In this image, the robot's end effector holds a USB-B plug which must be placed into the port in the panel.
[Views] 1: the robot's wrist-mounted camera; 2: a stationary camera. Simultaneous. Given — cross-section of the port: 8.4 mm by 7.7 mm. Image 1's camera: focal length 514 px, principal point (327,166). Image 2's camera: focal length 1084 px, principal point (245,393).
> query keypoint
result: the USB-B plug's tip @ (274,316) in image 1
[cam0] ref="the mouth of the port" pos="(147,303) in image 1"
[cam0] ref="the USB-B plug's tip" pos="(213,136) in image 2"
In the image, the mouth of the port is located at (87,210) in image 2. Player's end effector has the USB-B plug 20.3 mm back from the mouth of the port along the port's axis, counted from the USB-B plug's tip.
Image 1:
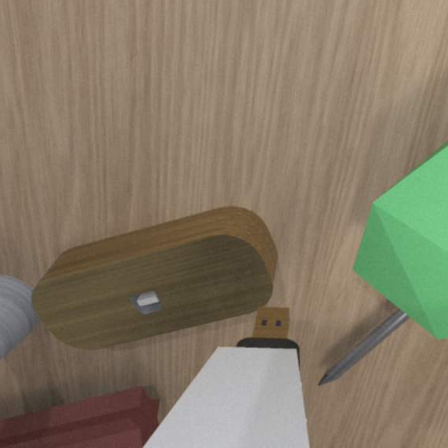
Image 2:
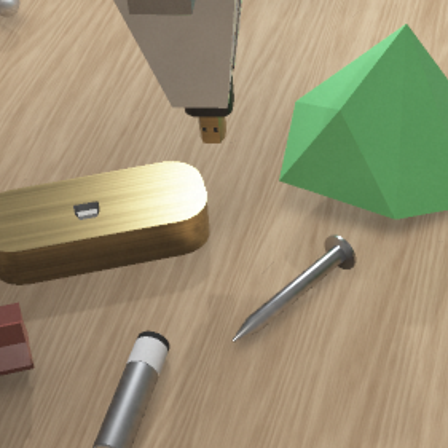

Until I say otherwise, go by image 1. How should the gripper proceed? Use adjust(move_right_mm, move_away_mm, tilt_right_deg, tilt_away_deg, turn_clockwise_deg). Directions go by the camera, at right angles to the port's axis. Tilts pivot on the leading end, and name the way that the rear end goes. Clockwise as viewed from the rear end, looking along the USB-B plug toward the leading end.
adjust(-35.0, 27.1, 0, -2, -18)
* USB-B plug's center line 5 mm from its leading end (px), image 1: (272,331)
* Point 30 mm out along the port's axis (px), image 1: (109,385)
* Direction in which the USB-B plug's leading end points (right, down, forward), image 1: [0.02, -0.48, 0.88]
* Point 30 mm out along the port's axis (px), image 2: (71,138)
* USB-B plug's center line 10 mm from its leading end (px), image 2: (210,111)
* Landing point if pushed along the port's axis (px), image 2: (217,184)
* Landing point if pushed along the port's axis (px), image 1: (281,266)
